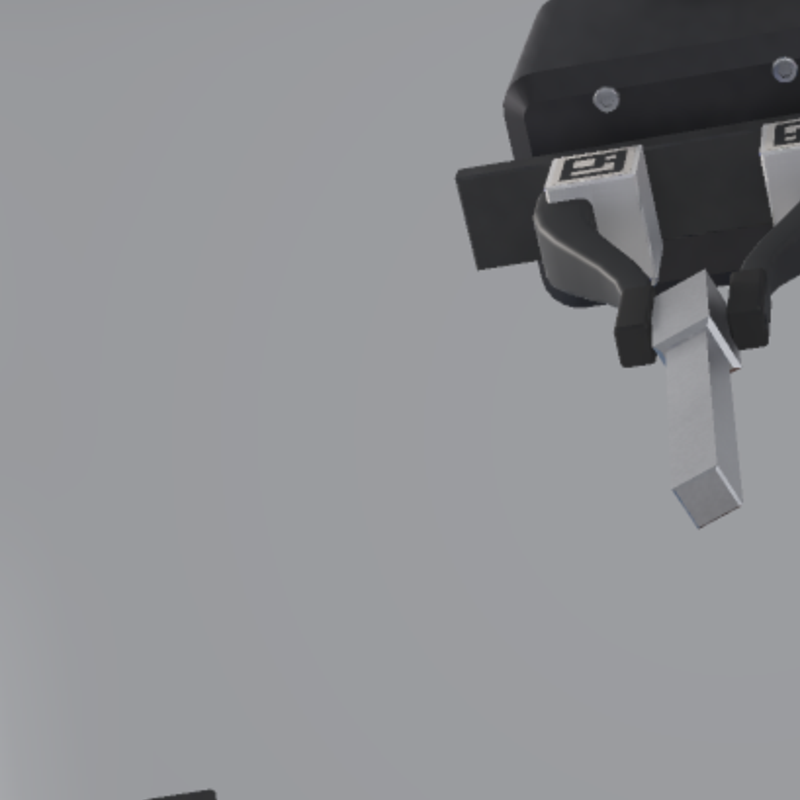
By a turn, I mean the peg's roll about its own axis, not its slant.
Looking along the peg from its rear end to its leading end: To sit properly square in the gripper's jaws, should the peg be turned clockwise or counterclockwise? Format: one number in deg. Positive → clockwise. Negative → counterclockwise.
-20

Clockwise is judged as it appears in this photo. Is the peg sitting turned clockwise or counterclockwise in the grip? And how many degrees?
20 degrees counterclockwise

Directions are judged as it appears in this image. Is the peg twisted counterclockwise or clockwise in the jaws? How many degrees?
20 degrees counterclockwise

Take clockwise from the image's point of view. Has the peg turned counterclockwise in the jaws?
yes
